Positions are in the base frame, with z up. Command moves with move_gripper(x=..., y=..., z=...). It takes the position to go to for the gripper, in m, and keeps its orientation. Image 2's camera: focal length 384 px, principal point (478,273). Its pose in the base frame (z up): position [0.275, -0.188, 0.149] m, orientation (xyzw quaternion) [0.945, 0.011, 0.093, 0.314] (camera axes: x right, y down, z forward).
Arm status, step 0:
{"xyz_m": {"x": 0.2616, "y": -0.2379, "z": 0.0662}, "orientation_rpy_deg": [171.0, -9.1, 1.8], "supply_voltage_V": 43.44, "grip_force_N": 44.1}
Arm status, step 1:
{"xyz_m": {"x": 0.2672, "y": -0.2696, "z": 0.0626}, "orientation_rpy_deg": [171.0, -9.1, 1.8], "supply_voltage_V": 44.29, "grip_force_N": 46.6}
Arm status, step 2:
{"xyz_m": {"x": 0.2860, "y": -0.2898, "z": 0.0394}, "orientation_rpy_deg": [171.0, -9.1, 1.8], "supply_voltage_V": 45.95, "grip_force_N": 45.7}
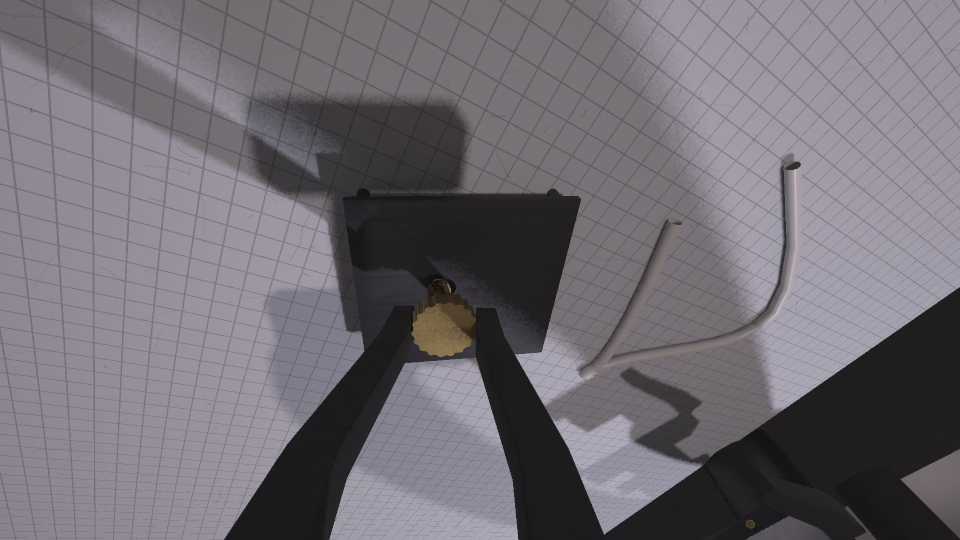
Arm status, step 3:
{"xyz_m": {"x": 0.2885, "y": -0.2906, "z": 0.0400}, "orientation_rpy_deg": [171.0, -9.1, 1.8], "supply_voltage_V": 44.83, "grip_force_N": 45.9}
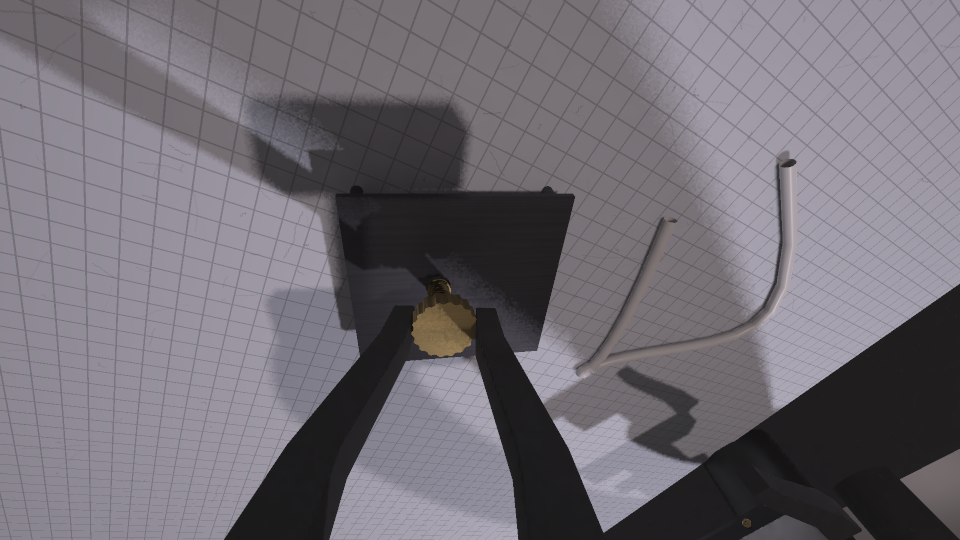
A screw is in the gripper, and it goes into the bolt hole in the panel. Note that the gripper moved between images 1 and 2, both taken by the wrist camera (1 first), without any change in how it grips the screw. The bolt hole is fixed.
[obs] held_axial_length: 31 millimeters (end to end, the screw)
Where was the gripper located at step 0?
{"x": 0.2616, "y": -0.2379, "z": 0.0662}
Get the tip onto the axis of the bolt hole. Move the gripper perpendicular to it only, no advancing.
move_gripper(x=0.2885, y=-0.2915, z=0.0400)
